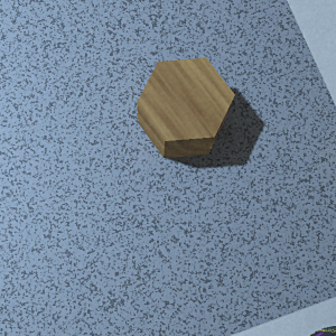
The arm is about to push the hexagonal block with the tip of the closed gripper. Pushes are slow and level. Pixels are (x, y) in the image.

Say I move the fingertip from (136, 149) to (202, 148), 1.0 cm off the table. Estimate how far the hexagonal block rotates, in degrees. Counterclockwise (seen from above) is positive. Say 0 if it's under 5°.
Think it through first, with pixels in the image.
In the image, it goes mostly right.
The center of mass is at (184, 109). Projected to the push's height, it's at (183, 113).
The push's line passes below the center of mass.
Pushing right, below the center of mass, turns it counterclockwise.
Answer: 42
